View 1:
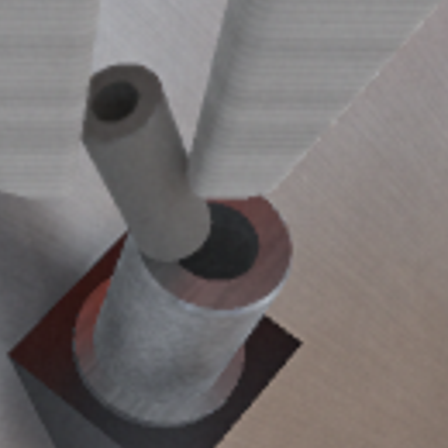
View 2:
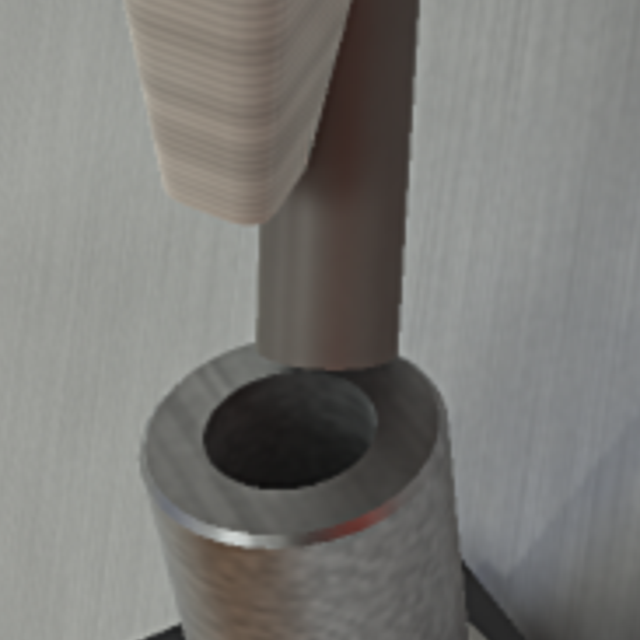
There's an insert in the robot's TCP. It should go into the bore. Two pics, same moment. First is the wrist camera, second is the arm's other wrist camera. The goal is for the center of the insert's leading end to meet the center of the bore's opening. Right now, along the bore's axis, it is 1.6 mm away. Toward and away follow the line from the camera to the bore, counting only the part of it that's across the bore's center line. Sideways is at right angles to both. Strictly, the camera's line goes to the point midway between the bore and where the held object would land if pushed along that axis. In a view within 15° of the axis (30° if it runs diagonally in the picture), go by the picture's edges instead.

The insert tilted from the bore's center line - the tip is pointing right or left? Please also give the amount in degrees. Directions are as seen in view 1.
right, 22°

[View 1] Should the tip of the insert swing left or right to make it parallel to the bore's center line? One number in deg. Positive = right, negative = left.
-22

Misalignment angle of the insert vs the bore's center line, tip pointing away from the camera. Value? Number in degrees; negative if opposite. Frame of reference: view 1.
+13

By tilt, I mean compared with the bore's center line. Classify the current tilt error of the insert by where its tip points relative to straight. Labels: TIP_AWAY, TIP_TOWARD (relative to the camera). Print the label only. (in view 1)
TIP_AWAY
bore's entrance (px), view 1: (213, 240)
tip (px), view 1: (172, 226)
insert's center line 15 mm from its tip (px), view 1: (127, 128)
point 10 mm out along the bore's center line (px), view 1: (249, 174)
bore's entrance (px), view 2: (288, 428)
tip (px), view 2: (326, 349)
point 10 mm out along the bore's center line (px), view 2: (257, 255)
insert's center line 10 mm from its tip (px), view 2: (336, 133)
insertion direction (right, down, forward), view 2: [0.24, 0.72, 0.65]
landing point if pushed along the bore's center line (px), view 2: (330, 374)
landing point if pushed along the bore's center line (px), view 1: (167, 236)
